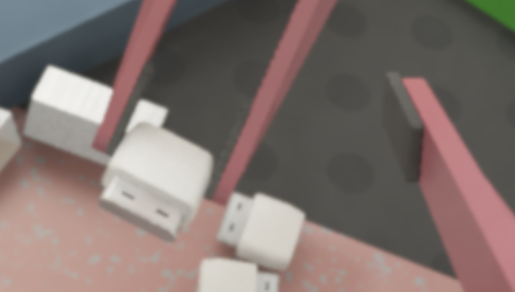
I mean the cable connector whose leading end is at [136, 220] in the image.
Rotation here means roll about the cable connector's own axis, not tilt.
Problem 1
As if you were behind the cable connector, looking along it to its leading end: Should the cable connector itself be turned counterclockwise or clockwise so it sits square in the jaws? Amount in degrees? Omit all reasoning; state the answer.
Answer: Clockwise, 5 degrees

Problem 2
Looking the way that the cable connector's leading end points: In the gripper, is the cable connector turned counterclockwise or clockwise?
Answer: Counterclockwise
